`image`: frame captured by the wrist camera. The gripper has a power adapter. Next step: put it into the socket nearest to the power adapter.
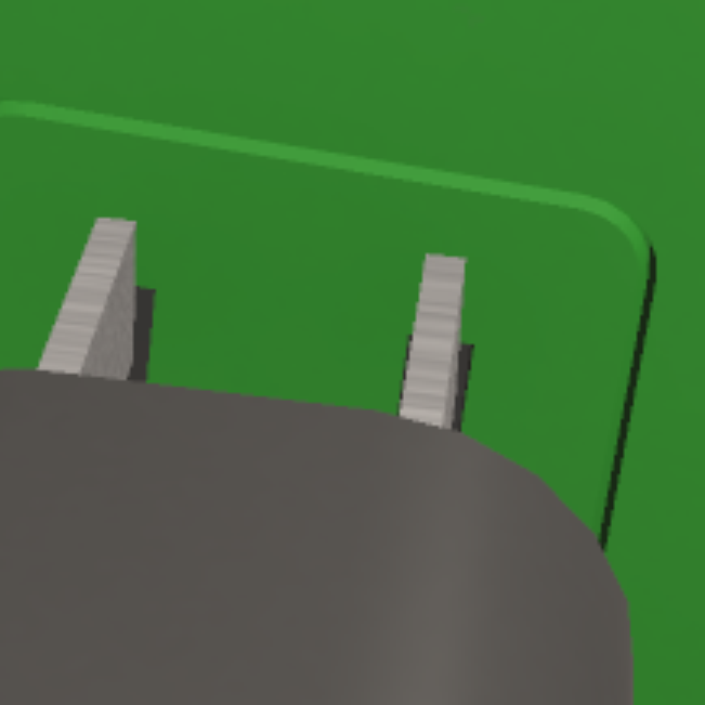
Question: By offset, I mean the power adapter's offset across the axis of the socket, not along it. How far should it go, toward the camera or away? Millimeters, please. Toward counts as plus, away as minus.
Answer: -5 mm

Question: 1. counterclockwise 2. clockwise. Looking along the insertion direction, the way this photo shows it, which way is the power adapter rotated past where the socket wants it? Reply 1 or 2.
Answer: 1

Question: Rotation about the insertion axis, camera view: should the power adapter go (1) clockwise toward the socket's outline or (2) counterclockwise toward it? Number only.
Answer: 1
